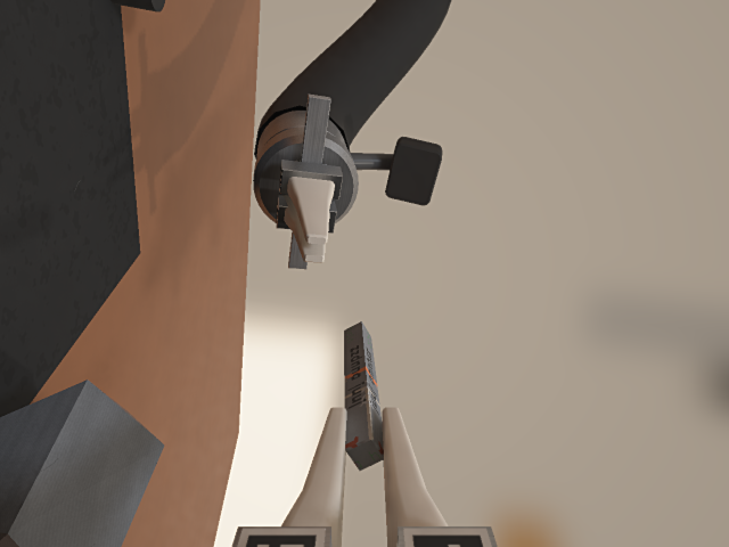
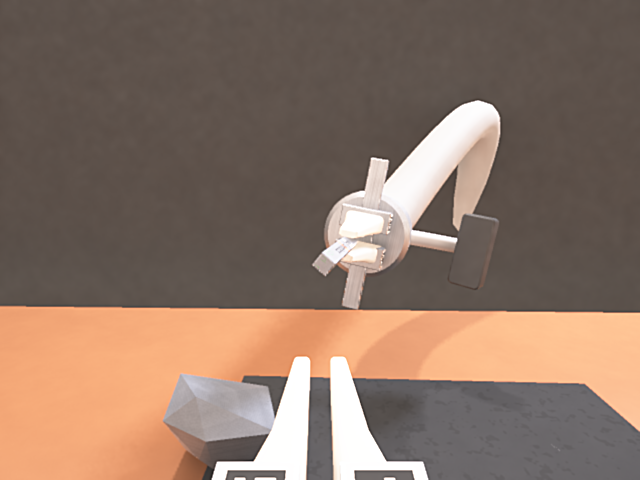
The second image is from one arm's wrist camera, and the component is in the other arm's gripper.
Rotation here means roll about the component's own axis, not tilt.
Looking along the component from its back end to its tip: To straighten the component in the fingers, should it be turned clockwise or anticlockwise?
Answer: clockwise

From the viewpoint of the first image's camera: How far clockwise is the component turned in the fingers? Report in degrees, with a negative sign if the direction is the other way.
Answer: -29
